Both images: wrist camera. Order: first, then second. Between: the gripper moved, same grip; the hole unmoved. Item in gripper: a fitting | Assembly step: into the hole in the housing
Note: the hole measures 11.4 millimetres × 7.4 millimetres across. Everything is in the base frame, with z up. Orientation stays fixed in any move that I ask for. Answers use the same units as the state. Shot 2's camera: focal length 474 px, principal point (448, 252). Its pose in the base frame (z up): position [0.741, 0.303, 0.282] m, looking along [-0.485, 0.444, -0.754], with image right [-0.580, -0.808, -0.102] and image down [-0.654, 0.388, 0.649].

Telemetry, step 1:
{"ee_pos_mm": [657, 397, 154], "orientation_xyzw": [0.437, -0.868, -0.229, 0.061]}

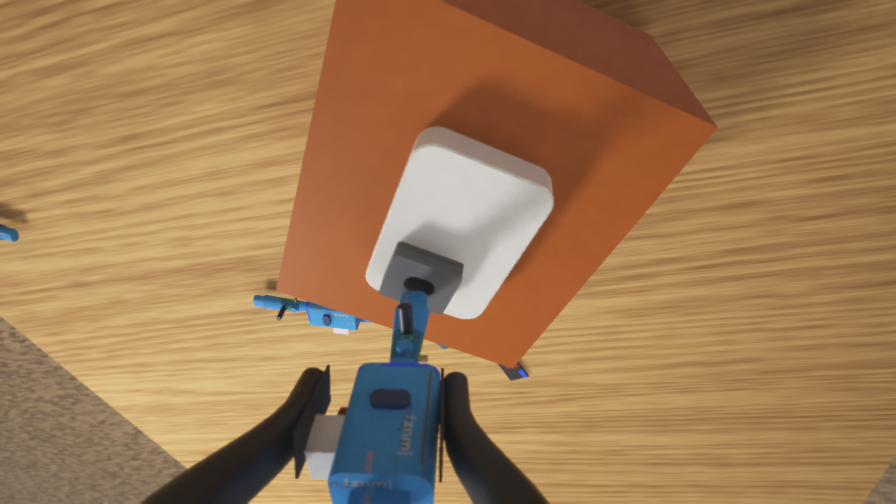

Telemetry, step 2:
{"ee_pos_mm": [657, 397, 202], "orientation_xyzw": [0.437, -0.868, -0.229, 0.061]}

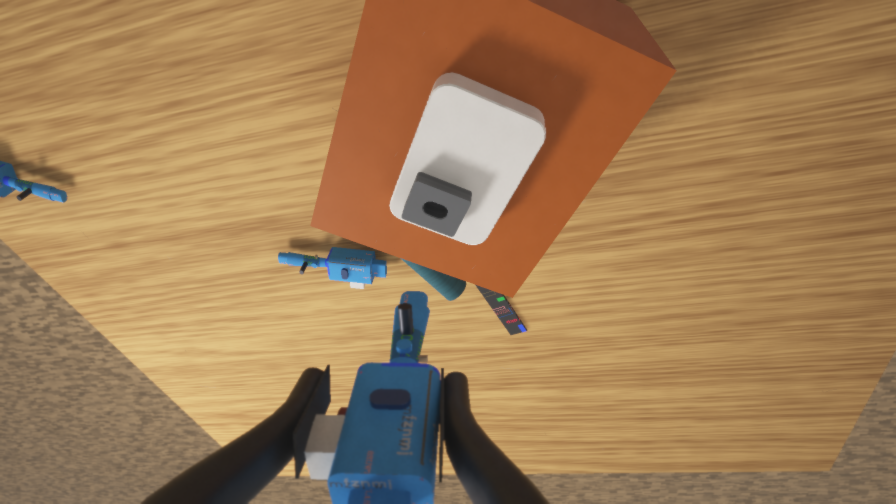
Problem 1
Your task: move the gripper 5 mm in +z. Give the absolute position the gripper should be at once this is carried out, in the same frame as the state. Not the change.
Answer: [657, 397, 207]
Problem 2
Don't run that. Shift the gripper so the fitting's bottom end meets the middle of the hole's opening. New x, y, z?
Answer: [660, 393, 153]
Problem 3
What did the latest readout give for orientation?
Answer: [0.437, -0.868, -0.229, 0.061]
